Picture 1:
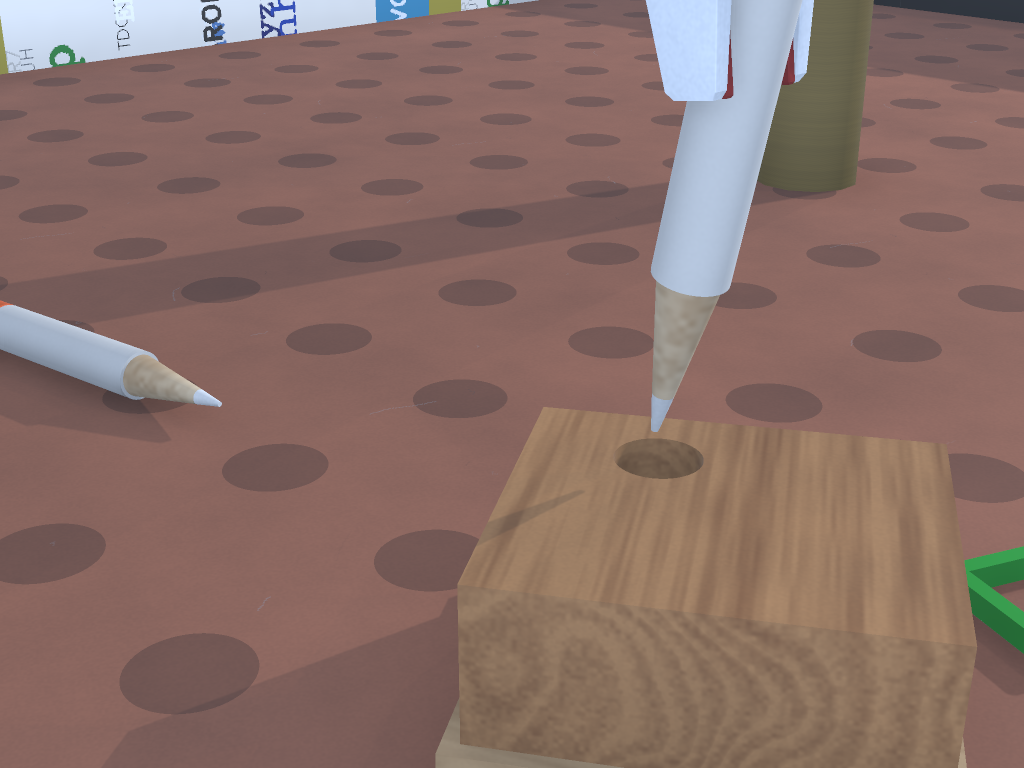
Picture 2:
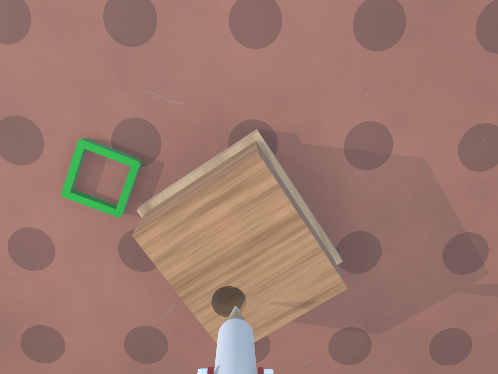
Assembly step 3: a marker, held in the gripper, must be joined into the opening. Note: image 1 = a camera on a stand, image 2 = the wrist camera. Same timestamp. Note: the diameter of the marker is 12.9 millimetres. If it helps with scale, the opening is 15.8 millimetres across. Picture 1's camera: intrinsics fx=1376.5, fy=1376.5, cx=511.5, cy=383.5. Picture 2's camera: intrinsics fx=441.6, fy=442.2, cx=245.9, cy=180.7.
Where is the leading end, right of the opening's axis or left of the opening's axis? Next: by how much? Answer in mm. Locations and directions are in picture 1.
Left, 0.9 mm
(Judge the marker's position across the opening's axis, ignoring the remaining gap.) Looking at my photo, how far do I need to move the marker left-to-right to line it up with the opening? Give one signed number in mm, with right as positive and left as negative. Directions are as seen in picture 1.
+0.9 mm
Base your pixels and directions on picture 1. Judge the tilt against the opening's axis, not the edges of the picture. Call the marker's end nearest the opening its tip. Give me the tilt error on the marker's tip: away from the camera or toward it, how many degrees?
Away from the camera, 7.8°
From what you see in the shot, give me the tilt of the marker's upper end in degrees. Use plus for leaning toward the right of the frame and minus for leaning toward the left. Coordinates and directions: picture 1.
8.8°
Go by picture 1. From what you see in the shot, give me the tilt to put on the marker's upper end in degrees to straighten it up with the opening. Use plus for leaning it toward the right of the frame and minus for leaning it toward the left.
-8.8°
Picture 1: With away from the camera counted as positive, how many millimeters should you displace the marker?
3.4 mm
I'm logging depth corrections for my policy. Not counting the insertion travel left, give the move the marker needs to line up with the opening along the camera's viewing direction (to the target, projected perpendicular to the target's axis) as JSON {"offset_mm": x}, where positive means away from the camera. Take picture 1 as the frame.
{"offset_mm": 3.4}
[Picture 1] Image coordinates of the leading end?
[654, 429]
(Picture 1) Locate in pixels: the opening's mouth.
[658, 458]
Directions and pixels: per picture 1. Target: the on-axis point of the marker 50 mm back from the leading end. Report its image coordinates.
[717, 160]
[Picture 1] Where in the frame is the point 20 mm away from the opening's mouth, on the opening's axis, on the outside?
[663, 352]
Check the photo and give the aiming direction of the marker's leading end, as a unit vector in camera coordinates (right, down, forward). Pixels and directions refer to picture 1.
[-0.14, 0.84, 0.53]
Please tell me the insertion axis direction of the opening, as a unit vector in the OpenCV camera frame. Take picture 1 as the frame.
[0.00, 0.92, 0.40]
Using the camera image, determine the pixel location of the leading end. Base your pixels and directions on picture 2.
[235, 307]
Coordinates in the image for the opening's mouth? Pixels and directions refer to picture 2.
[228, 301]
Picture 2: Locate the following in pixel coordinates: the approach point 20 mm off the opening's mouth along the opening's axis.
[227, 327]
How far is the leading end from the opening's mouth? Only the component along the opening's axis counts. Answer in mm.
7.0 mm
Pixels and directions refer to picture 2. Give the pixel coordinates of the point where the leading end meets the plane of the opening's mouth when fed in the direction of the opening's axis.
[236, 298]
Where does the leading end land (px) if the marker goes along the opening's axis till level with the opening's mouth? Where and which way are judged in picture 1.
[653, 466]
